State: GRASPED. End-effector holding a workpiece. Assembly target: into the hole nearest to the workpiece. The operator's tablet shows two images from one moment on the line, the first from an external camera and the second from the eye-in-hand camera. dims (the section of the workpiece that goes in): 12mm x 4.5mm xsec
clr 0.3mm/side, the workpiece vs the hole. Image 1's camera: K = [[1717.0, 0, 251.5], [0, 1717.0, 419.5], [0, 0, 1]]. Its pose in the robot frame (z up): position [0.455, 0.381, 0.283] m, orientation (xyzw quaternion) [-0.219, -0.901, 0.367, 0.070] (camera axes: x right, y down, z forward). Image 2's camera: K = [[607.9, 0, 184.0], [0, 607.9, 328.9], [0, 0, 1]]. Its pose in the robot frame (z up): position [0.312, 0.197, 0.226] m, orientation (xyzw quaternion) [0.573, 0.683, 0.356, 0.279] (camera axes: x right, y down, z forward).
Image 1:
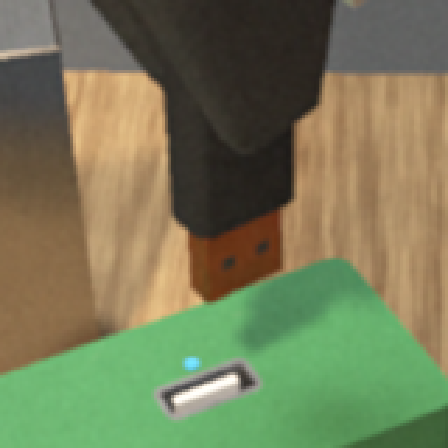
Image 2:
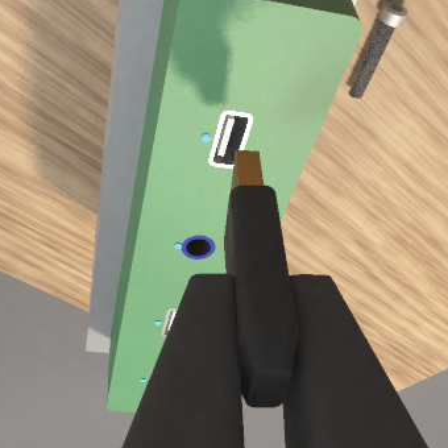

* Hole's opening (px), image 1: (208, 389)
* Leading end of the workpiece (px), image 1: (236, 280)
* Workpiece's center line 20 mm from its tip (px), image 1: (232, 155)
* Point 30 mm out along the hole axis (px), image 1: (195, 221)
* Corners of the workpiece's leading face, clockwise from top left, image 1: (189, 288), (263, 254), (283, 271), (208, 306)
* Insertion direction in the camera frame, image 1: [0.04, 0.69, 0.72]
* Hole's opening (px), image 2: (230, 140)
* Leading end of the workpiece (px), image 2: (243, 175)
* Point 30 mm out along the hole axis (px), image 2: (241, 239)
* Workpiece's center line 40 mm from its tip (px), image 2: (262, 340)
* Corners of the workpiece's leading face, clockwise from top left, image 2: (235, 149), (259, 149), (251, 200), (229, 199)
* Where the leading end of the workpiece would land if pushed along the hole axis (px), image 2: (236, 120)
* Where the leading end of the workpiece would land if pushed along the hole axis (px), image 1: (242, 376)
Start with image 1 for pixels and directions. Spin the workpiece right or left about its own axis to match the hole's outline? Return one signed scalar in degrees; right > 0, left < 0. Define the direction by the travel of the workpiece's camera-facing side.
-8.7
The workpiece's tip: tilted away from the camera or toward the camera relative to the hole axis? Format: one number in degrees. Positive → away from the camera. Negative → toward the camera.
-1.6
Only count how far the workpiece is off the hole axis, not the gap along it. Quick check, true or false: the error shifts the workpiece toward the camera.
False
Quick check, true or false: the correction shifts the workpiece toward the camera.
True
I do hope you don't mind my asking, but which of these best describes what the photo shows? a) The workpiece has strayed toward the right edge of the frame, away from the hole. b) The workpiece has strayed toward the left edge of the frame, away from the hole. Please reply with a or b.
a
